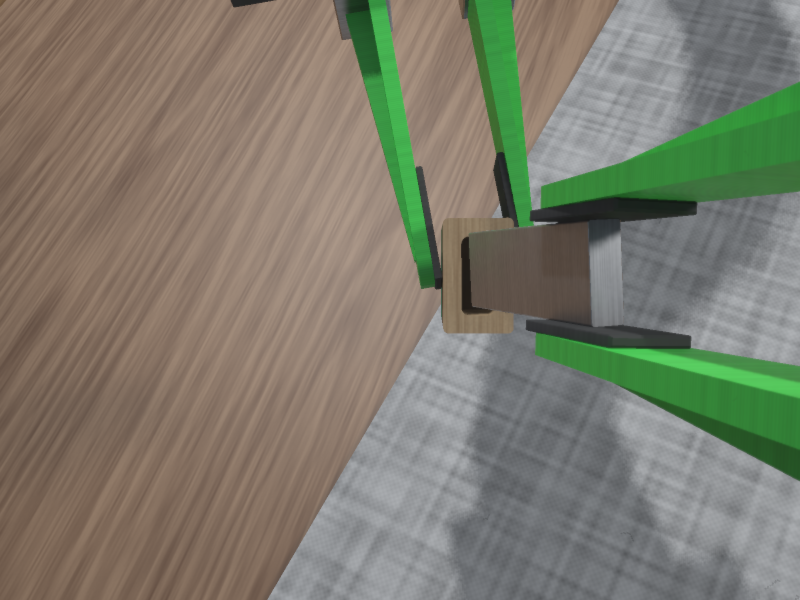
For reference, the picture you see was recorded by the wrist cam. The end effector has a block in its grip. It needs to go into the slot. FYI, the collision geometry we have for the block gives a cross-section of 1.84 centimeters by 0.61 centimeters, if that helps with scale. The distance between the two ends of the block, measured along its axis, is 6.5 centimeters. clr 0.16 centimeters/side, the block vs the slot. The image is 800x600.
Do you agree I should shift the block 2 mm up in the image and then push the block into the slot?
Not yet. That move goes the wrong way. Tilt the block's tail end 15° left, pivoting on its tip. Twist it 3° clockwise, as seen from its tail end. Shift the block 2 mm down in the image. Then push it straight in.

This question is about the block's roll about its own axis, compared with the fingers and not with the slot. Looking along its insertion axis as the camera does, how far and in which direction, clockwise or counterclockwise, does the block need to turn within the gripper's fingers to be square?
It needs to turn 5° clockwise in the fingers.

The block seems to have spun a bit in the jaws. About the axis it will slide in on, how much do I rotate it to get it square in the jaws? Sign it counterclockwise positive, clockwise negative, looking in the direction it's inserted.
-5°
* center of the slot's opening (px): (478,275)
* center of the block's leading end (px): (481,269)
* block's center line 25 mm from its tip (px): (518,270)
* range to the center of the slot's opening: 22.5 cm

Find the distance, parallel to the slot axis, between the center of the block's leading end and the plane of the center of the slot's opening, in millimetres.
Unclear from nearly end-on: probably 16 to 40 mm. A side view would help.
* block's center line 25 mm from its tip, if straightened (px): (488,269)
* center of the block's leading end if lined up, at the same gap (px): (483,277)
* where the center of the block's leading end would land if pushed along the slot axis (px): (477,268)
